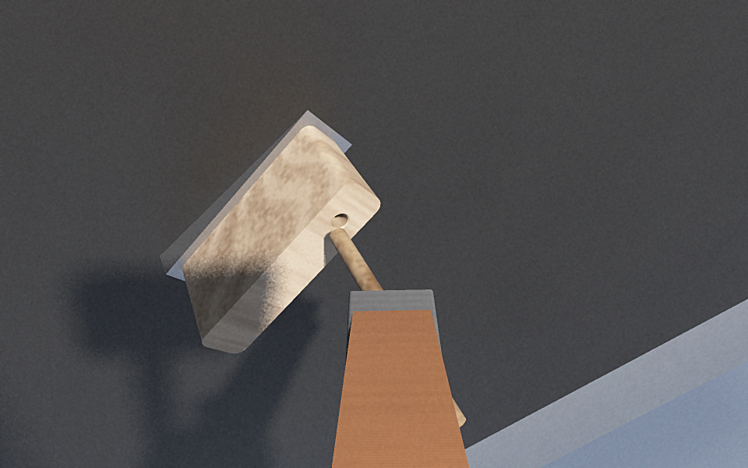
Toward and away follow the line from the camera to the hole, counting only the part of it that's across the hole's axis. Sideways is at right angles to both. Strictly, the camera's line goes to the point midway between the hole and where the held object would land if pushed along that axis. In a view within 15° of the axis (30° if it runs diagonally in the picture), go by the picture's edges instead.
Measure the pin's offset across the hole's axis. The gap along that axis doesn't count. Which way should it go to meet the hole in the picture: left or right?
Right

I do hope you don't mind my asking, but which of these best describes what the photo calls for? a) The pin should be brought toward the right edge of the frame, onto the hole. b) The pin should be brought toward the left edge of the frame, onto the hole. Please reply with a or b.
a
